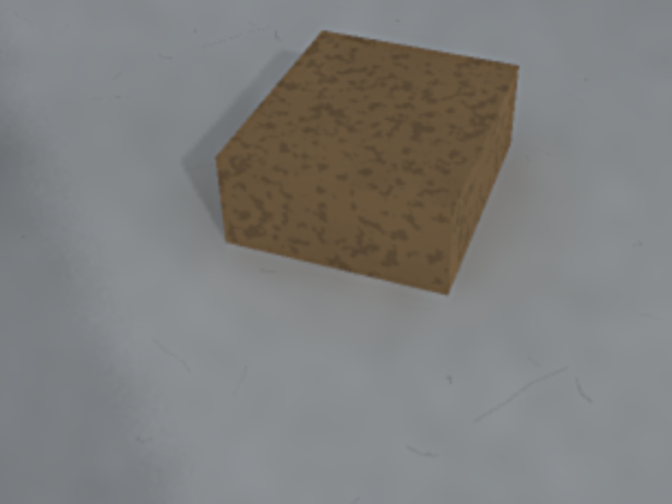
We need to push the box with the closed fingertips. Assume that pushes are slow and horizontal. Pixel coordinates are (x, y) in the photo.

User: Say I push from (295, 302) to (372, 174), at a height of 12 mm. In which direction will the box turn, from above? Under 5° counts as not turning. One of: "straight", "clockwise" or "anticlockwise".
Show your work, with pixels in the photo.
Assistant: In the photo, it goes mostly up.
The center of mass is at (379, 149). Projected to the push's height, it's at (378, 159).
The push's line passes through the center of mass.
Pushing up, through the center of mass, slides it with almost no turn.
Answer: straight
